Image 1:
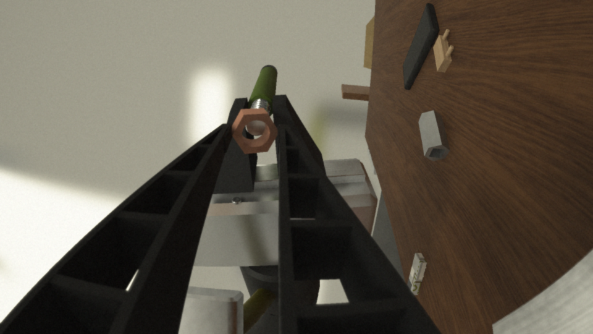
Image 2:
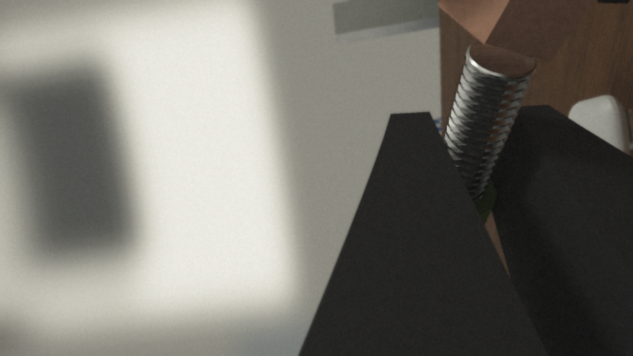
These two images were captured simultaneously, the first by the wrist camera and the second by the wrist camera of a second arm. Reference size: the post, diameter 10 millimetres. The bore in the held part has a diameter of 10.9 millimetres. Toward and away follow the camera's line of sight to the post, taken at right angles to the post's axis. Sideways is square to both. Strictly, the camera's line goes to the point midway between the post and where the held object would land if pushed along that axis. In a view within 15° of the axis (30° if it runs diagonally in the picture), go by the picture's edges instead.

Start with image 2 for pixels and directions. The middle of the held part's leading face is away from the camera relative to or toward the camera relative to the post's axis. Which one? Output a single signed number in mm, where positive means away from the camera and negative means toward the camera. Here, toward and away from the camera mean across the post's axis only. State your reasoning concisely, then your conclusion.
Image 2: leading end at (499,23), post at (501,55)
Image 1: leading end at (252,127), post at (256,126)
Let g be the gap along the axis, d the offset away from image 2's camera, and s the offset to the right in image 2
s ≈ -1.7 mm
In image 2 it looks 3.9 mm out along the axis: 0.86 g + 0.51 d + 0.01 s = 3.9
In image 1 it looks 0.8 mm out along the axis: 0.37 g - 0.91 d + 0.19 s = 0.8
Solving: g = 4.3 mm, d = 0.5 mm
Answer: +0.5
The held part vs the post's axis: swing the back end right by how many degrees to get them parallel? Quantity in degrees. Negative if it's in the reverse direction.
-12
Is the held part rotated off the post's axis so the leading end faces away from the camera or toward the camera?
Toward
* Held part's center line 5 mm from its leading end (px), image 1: (254,131)
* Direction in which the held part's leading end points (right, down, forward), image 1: [-0.30, -0.44, 0.85]
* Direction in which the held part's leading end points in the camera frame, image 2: [-0.27, 0.69, 0.67]
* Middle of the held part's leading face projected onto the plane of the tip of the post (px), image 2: (490,51)
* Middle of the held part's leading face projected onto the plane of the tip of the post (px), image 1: (253,123)
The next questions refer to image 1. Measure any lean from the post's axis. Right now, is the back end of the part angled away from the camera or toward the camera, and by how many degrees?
Toward the camera, 6 degrees
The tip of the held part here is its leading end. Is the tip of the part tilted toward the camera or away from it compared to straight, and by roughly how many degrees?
Away from the camera, 6°
